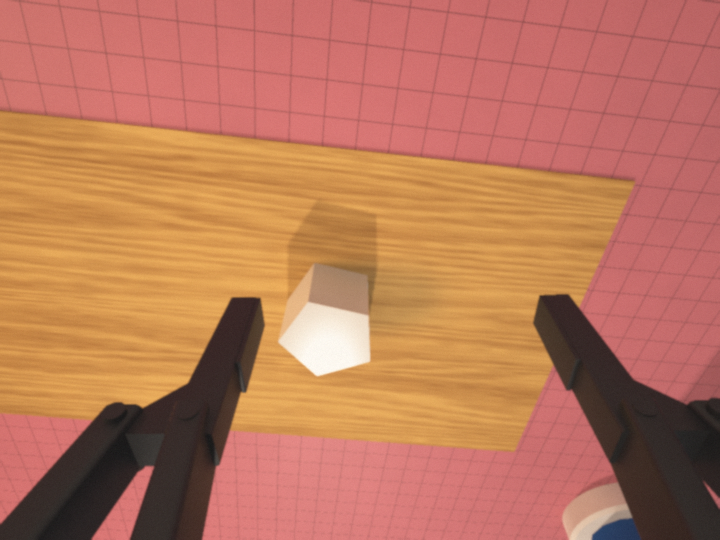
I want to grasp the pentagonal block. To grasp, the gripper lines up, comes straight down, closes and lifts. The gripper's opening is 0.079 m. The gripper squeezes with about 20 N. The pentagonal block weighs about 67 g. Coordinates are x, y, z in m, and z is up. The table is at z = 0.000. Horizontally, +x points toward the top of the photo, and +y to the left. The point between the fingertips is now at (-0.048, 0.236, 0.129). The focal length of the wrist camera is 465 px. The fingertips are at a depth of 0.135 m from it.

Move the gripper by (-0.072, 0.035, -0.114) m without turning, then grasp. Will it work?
Yes

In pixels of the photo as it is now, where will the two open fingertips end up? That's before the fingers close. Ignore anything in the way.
(252, 292) and (387, 290)
